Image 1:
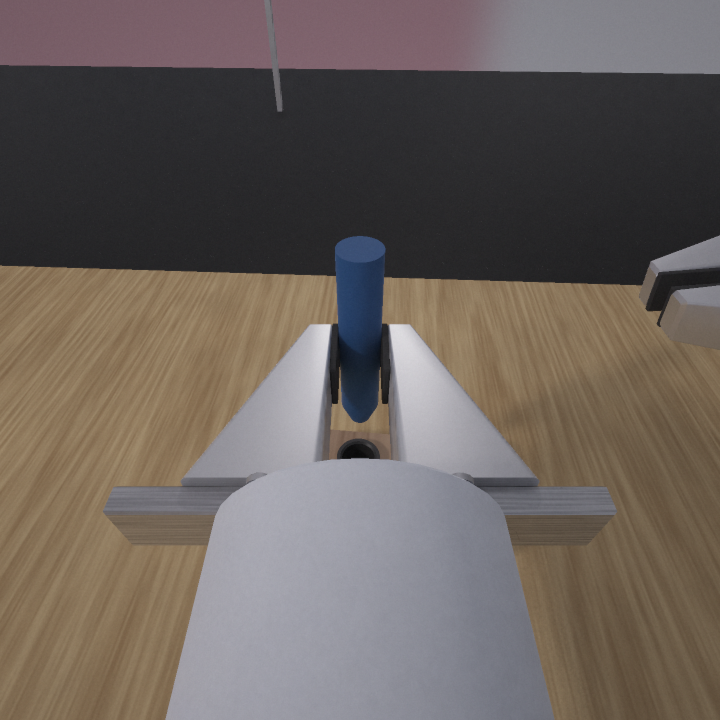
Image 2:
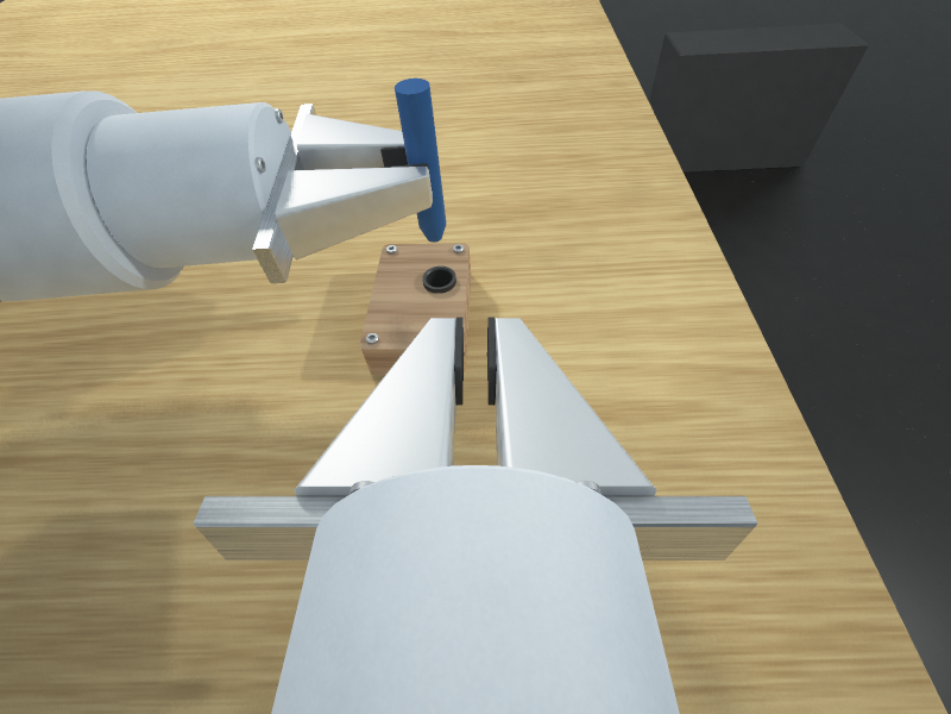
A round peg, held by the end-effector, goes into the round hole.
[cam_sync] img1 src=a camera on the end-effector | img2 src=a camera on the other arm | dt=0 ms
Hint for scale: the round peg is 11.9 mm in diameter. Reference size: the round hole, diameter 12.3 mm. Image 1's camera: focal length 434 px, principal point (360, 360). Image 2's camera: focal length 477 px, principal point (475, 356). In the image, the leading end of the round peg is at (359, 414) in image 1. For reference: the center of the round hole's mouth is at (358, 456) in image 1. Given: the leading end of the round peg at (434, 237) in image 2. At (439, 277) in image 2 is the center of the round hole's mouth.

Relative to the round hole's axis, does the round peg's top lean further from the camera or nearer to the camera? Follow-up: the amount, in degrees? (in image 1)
0°
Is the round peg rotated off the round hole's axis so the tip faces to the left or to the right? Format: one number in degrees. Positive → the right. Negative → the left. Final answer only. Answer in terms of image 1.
0
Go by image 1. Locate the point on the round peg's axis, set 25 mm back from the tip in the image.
(360, 362)
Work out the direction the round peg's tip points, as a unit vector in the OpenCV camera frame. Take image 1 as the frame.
[0.00, 0.71, 0.71]
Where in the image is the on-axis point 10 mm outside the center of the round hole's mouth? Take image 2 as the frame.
(436, 261)
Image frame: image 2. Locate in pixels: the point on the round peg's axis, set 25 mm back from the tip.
(427, 187)
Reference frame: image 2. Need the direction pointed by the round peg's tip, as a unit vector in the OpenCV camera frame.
[0.05, 0.61, 0.79]
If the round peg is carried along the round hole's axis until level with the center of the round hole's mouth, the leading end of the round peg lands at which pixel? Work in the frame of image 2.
(440, 278)
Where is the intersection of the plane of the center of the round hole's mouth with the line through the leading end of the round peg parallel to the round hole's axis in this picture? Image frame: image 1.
(359, 455)
